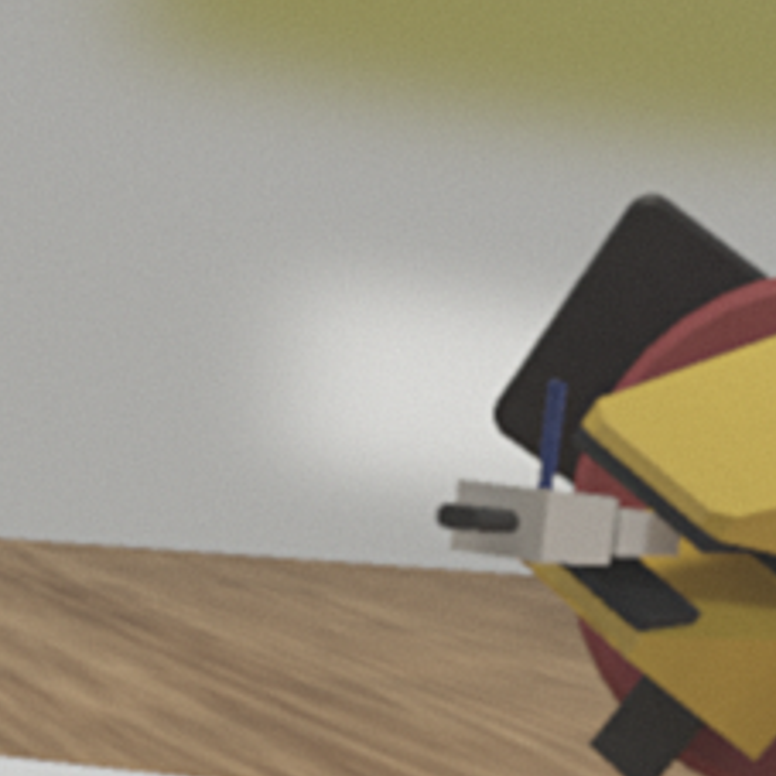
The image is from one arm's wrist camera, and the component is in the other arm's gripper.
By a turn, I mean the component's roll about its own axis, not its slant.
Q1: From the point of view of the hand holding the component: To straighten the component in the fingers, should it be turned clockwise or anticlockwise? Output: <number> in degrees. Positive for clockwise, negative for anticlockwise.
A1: -31
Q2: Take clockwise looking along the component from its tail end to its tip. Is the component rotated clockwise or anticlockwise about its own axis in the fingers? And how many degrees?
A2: clockwise, 31°
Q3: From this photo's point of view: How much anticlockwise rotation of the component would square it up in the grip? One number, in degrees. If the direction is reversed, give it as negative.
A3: -31
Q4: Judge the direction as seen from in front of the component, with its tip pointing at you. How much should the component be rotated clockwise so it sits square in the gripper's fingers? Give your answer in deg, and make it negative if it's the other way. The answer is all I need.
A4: 31
